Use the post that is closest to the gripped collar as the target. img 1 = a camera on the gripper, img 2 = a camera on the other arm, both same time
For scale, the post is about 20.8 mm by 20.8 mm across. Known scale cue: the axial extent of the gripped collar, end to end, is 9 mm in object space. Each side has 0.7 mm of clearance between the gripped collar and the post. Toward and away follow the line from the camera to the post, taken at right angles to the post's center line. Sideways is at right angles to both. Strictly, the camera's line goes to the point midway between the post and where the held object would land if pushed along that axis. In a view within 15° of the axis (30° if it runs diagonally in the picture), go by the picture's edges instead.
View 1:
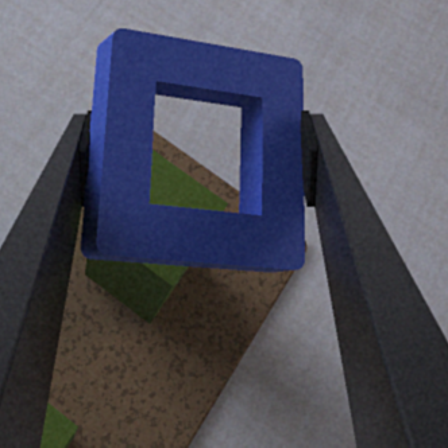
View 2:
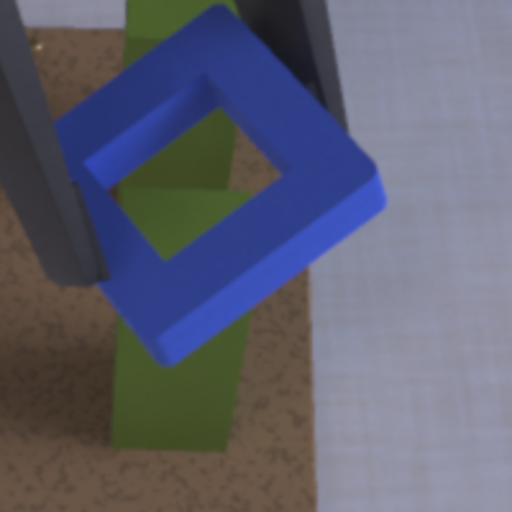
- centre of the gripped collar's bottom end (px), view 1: (188, 156)
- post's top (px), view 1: (160, 214)
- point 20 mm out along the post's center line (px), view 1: (170, 187)
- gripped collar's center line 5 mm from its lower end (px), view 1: (199, 152)
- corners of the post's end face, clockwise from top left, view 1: (149, 147), (228, 203), (172, 286), (90, 225)
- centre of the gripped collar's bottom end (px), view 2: (200, 197)
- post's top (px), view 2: (187, 243)
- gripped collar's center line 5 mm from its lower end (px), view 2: (192, 180)
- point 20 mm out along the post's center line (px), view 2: (195, 171)
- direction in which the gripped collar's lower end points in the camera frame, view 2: [0.32, 0.41, 0.85]
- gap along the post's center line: 22 mm
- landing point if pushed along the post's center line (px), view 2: (191, 277)
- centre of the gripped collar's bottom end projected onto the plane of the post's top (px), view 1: (175, 188)

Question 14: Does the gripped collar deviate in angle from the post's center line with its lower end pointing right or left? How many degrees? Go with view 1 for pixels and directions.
18° left

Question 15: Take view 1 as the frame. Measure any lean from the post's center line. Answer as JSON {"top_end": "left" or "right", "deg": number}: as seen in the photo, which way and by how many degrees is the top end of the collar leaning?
{"top_end": "right", "deg": 18}

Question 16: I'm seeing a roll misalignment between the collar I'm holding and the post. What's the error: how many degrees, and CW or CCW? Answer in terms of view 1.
34° CCW

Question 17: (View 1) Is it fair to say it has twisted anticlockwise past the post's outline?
Yes

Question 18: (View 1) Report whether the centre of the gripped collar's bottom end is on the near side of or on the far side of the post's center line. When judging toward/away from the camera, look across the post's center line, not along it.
far side

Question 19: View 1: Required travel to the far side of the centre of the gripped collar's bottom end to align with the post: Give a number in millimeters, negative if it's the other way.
-6

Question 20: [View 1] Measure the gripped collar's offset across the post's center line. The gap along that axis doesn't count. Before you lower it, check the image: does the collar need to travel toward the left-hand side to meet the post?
Yes

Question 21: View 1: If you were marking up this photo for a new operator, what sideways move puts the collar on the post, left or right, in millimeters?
Left, 1 mm

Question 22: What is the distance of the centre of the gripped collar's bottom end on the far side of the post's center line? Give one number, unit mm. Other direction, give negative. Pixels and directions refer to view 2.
-6

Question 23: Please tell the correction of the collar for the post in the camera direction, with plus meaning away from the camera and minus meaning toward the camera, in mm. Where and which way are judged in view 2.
+6 mm
